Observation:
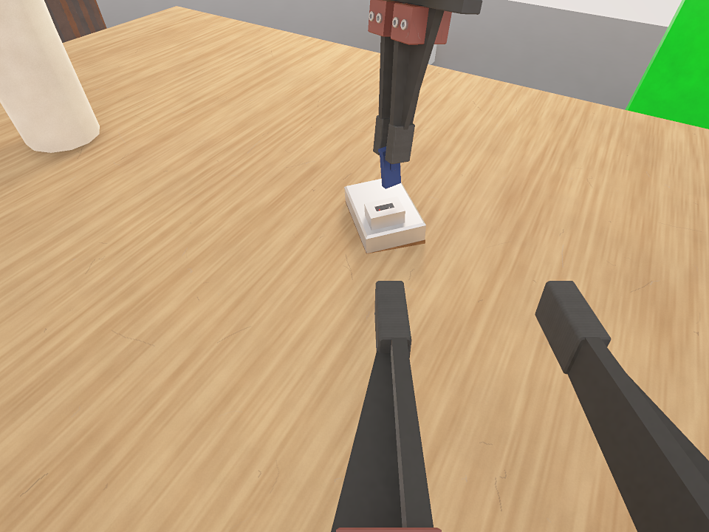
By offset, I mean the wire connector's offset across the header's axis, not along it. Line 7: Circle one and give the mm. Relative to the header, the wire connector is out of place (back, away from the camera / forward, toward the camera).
Back, away from the camera, 11 mm
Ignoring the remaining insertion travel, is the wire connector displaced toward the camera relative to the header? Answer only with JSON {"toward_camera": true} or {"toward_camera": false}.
{"toward_camera": false}
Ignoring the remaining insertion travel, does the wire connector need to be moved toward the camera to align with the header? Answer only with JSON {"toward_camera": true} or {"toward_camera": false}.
{"toward_camera": true}
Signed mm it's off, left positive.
-5 mm
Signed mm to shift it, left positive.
5 mm
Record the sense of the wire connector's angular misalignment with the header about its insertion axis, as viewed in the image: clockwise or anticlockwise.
anticlockwise
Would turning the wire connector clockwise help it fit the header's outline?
Yes.
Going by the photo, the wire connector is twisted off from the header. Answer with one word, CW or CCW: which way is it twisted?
CCW
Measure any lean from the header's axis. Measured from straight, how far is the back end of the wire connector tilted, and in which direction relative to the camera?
6°, away from the camera
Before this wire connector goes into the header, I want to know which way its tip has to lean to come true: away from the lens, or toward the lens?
Away from the lens
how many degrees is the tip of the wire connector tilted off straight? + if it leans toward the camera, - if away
+6°
